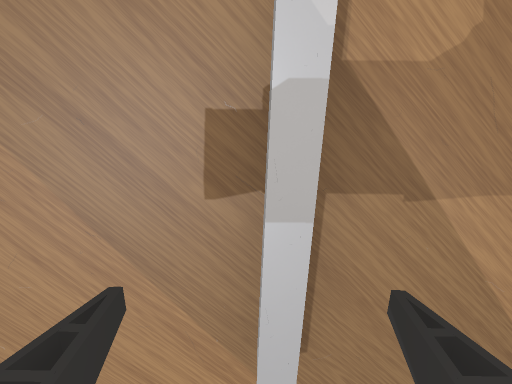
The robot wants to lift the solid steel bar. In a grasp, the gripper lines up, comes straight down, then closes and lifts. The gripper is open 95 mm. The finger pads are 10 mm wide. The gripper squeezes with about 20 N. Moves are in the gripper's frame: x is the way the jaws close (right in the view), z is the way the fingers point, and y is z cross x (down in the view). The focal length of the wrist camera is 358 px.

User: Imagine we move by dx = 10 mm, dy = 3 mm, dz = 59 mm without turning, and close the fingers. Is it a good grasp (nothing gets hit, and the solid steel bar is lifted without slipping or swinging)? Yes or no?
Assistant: Yes

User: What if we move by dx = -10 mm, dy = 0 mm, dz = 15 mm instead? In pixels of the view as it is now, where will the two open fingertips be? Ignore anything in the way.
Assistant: [112, 273] and [350, 276]

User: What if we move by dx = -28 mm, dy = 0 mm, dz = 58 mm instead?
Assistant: [109, 223] and [296, 225]
